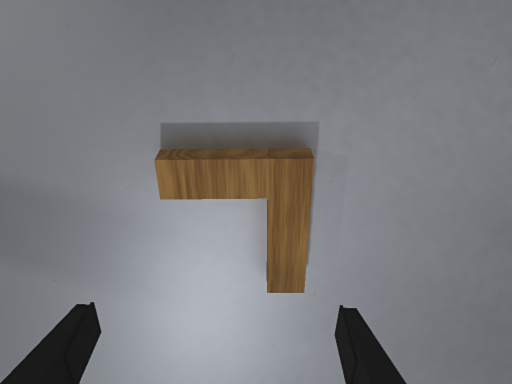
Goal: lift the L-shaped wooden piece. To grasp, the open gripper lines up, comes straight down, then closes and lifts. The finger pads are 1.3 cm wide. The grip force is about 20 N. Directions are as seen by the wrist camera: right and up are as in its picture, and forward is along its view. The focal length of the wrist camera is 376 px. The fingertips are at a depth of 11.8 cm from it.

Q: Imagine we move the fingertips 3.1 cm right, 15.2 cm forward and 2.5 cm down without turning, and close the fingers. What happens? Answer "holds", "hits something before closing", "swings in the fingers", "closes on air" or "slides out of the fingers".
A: holds
